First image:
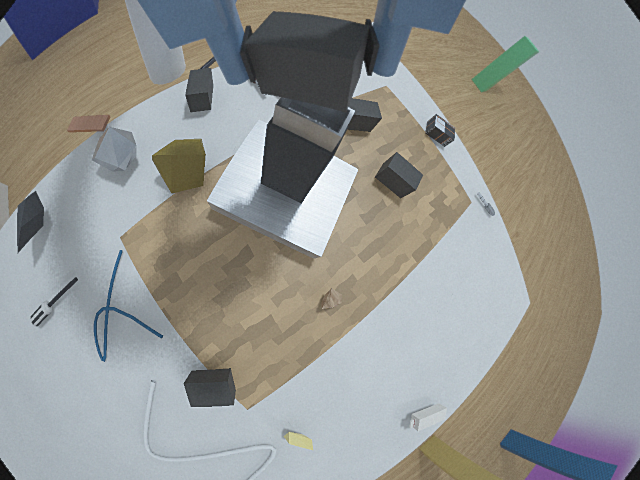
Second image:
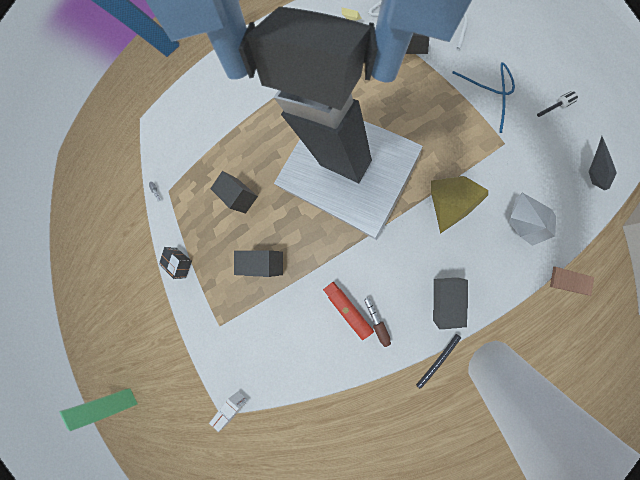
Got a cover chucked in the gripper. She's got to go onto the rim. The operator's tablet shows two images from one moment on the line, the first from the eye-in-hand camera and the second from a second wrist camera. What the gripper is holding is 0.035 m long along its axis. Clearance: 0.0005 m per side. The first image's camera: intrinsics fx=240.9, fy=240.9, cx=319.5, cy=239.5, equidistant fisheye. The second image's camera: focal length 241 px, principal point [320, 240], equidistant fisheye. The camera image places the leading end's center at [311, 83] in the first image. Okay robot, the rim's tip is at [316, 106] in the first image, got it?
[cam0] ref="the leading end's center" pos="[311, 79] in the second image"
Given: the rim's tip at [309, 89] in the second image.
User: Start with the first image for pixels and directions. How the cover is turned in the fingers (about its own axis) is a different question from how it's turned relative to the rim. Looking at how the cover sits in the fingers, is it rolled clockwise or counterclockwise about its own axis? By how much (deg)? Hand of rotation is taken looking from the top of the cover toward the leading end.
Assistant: Clockwise, 21.8 deg
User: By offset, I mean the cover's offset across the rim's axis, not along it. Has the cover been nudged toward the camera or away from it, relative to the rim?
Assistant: Away from it
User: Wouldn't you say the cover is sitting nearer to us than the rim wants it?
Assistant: No
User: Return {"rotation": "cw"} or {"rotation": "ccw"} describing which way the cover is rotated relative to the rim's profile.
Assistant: {"rotation": "ccw"}
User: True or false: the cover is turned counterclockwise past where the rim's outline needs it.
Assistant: True
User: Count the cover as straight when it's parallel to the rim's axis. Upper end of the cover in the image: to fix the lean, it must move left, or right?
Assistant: right
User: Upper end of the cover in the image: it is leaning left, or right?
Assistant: left
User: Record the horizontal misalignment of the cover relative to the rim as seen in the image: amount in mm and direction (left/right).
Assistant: 7.2 mm left
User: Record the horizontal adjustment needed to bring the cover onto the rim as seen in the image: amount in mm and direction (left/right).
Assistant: 7.2 mm right
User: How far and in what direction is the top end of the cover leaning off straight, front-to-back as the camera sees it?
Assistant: 6.5° toward the camera
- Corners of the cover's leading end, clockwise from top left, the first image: [282, 60], [360, 76], [346, 113], [261, 94]
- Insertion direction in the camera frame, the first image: [-0.26, 0.14, 0.96]
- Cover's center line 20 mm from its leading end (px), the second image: [310, 51]
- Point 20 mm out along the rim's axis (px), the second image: [297, 67]
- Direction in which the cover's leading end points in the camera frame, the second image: [0.01, 0.10, 1.00]
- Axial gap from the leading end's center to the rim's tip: 13.7 mm
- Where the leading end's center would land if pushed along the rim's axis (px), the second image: [318, 94]
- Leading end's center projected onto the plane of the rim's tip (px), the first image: [305, 99]
